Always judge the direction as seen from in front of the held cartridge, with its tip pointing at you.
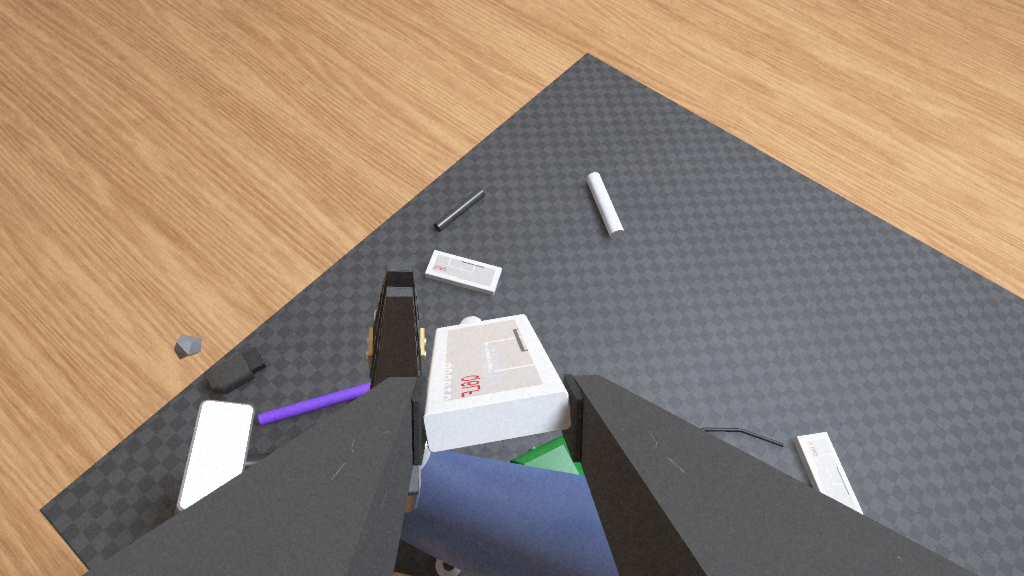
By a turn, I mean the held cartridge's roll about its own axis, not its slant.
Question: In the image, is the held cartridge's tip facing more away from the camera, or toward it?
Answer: away
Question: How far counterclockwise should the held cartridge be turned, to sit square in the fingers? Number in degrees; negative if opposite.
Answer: 9
